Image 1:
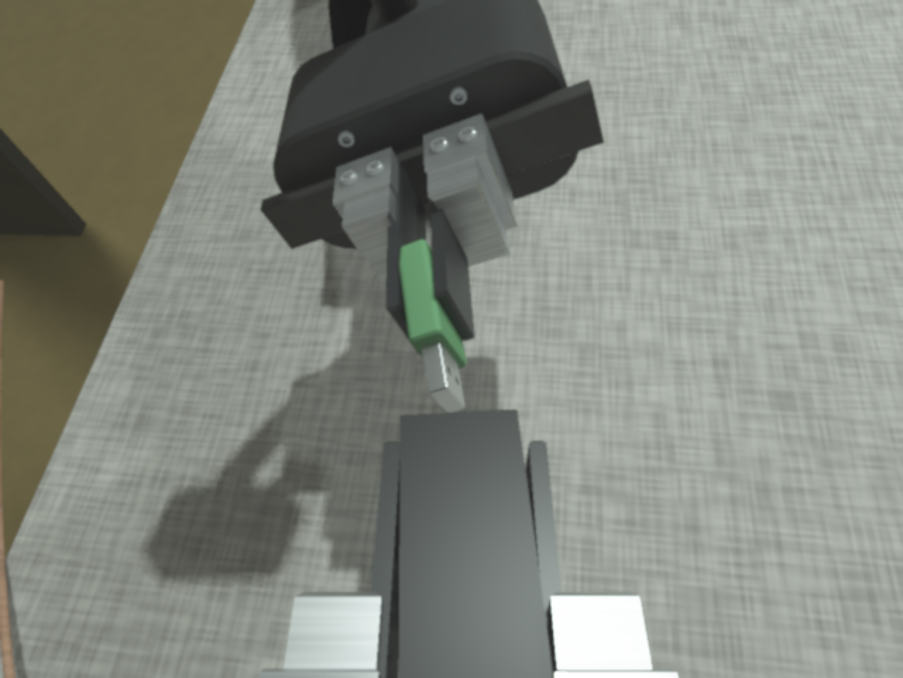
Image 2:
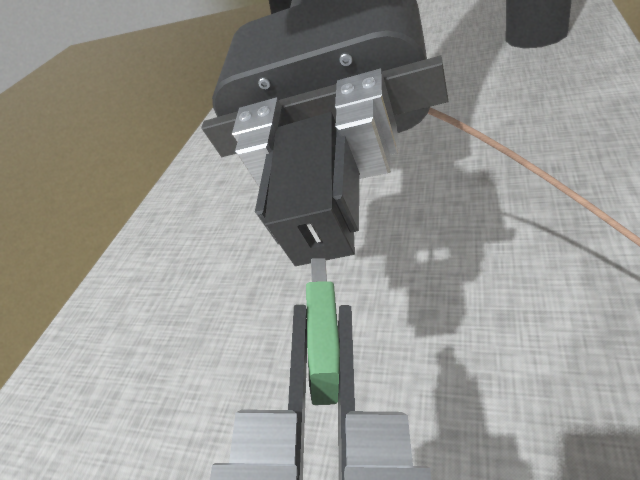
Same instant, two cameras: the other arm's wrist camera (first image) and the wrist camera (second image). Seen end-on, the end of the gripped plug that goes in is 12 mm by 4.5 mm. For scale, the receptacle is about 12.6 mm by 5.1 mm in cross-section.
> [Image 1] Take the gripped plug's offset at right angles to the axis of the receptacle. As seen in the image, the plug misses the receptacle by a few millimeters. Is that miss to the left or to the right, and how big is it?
To the left, 1.3 mm
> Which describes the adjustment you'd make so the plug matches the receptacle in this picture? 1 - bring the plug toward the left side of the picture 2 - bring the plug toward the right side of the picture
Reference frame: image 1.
2
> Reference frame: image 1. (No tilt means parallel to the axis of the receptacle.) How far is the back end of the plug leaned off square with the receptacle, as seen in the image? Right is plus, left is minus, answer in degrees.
-5.9°
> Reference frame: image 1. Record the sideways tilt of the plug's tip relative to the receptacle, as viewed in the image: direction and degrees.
Right, 5.9°
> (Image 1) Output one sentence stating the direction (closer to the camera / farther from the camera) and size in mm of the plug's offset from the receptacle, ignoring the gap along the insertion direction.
The plug is 3.8 mm farther from the camera.
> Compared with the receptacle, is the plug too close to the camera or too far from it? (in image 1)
Too far
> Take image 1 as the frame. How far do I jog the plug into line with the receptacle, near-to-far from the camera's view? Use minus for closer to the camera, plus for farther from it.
-3.8 mm
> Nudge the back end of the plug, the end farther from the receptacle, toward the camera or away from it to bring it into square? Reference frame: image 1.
Away from it
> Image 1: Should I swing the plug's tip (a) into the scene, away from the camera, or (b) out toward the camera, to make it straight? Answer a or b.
b
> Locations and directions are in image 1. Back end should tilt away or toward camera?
away
